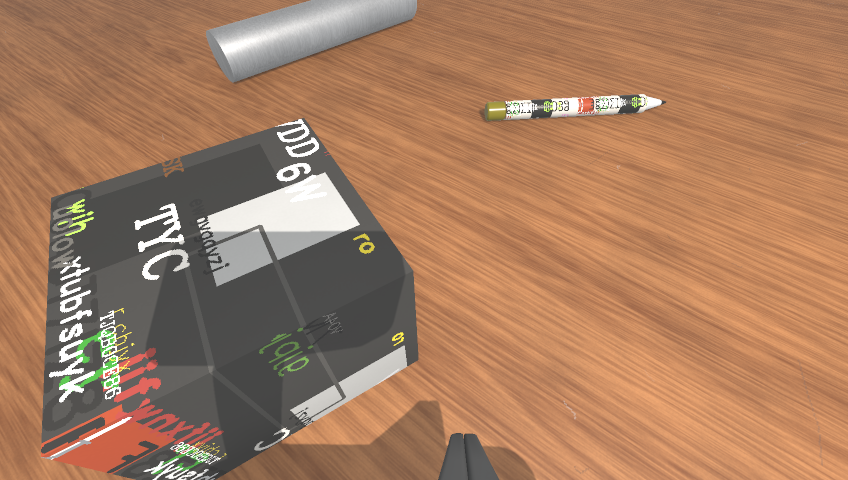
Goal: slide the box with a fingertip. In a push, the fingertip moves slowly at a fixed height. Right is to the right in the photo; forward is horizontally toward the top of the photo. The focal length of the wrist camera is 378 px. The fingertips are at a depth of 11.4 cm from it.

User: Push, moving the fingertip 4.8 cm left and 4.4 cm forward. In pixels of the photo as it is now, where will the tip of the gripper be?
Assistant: (329, 311)

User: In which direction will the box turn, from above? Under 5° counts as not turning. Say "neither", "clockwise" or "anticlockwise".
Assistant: anticlockwise
